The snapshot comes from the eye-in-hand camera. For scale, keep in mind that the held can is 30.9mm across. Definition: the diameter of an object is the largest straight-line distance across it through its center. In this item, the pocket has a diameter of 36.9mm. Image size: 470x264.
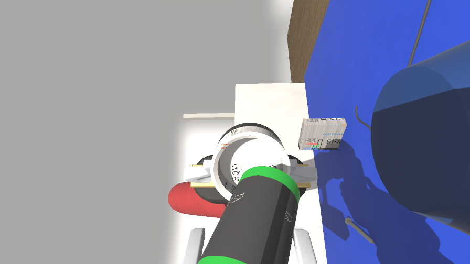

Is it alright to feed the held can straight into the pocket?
Not yet. Tilt the held can's tail end 20 degrees right and 16 degrees closer to the camera, pivoting on its leading end. Move the held can 9.1 mm left and 5.8 mm closer to the camera. Then push it straight in.
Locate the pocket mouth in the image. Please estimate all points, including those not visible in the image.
(250, 170)
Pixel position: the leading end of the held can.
(269, 187)
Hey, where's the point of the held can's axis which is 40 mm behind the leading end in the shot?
(245, 260)
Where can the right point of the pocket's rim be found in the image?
(283, 167)
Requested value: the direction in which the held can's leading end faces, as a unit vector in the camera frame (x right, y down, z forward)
[0.34, -0.48, 0.81]
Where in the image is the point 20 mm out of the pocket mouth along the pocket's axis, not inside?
(250, 188)
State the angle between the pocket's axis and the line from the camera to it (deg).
24 degrees
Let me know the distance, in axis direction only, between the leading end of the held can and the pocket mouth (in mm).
10.1 mm
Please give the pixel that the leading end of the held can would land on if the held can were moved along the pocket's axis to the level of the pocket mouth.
(267, 178)
